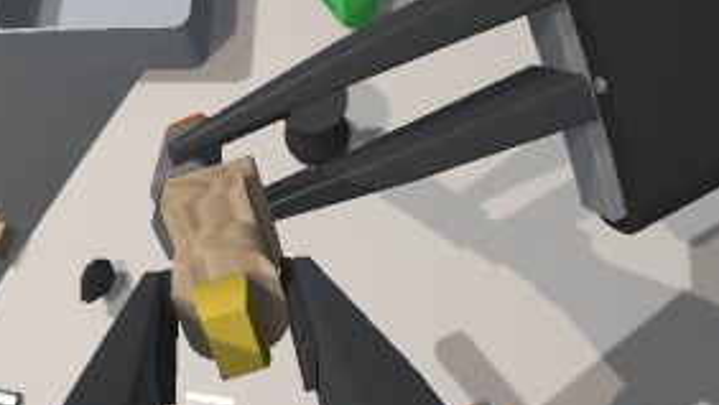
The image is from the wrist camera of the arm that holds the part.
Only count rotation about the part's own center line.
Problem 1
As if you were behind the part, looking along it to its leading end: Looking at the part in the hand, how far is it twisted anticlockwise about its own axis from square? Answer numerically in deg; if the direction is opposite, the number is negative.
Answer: 12.0
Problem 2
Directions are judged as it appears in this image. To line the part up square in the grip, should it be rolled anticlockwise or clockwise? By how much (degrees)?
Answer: Clockwise, 12.0°
